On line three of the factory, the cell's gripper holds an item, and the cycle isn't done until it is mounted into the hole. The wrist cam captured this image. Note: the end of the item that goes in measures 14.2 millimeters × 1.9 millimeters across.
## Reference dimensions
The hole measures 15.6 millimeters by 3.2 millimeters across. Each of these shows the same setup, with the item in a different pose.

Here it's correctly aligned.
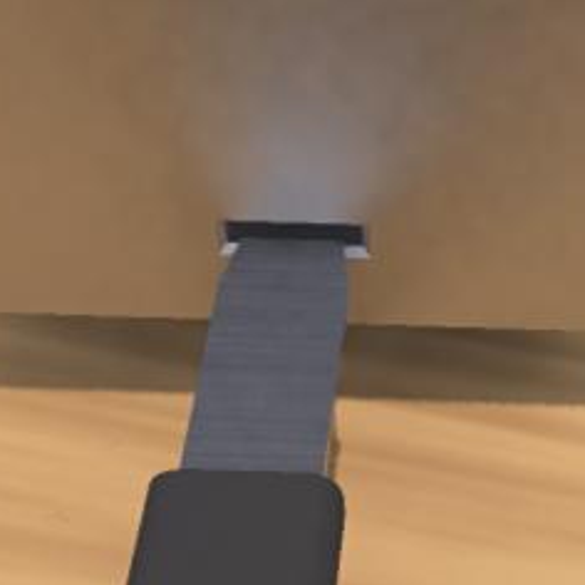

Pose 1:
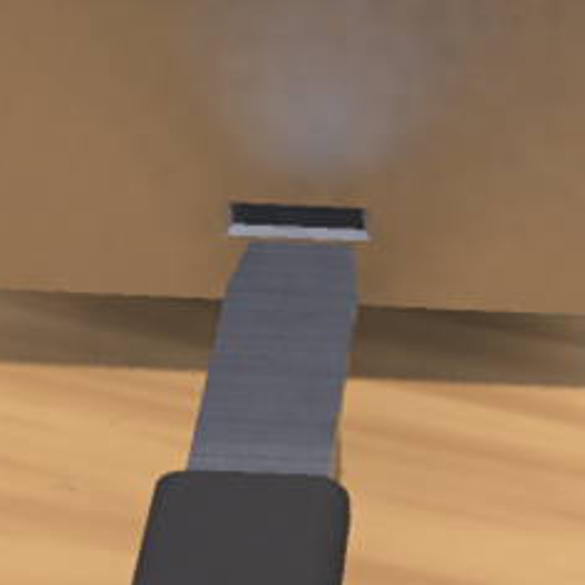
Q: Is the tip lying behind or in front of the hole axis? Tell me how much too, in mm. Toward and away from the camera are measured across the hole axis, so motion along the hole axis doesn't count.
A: 3 mm in front

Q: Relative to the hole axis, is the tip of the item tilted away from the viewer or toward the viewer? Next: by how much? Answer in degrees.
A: 0.1° away

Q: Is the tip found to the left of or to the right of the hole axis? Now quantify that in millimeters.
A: 1 mm right

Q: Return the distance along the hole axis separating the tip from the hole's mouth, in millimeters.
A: 8
